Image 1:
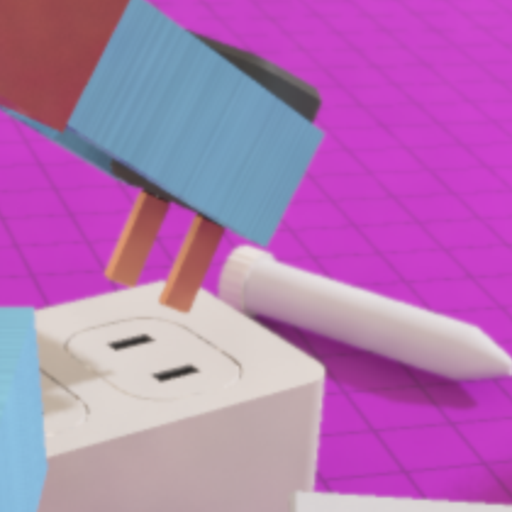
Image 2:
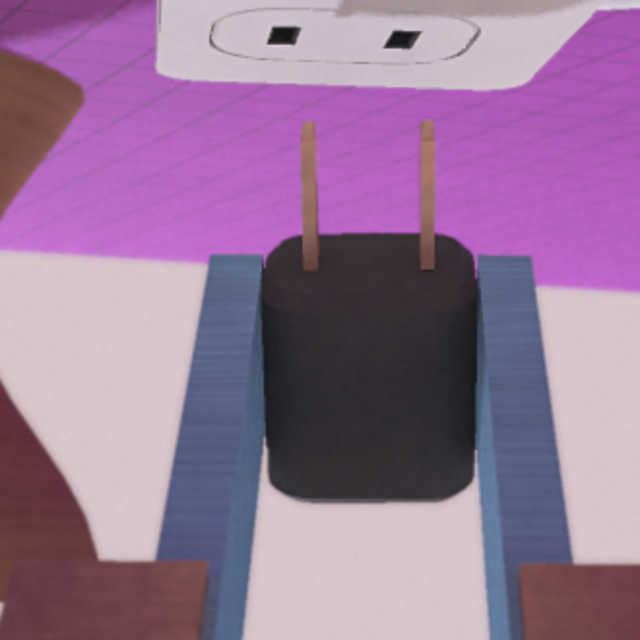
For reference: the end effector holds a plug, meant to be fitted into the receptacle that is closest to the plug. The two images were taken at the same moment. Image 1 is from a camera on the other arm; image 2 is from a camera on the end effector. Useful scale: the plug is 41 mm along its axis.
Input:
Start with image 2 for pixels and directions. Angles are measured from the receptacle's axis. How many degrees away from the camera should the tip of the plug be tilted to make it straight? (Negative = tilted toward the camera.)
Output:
30°
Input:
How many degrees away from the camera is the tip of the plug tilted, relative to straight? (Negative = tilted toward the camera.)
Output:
-30°
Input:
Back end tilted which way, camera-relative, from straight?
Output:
Away from the camera.
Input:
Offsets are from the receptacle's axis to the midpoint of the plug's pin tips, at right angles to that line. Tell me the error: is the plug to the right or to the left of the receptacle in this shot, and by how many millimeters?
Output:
To the right, 2.7 millimeters
